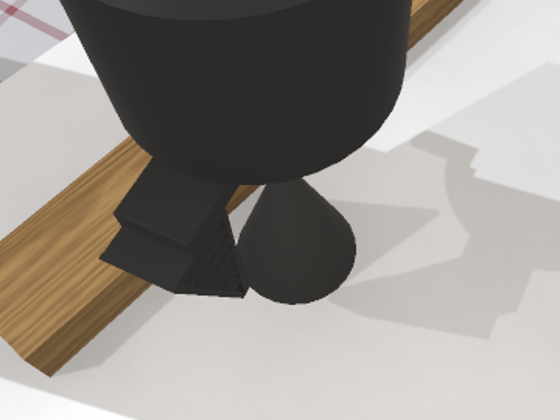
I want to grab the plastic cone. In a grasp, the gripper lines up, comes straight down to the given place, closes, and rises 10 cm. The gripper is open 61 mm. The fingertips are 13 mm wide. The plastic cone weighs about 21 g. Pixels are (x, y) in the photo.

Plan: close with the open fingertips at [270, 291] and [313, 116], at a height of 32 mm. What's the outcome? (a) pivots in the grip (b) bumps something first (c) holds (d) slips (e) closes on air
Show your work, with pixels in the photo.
Way in: clear.
The fingers overlap it by 17 mm from their tips.
Width at the pads: 15 mm
Once gripped, the pads press on it about 20° from head-on.
Weight: about 21 g
Center of mass: [292, 230], 1 mm horizontally from the middle of where it's gripped
The pads can hold that.
Answer: c
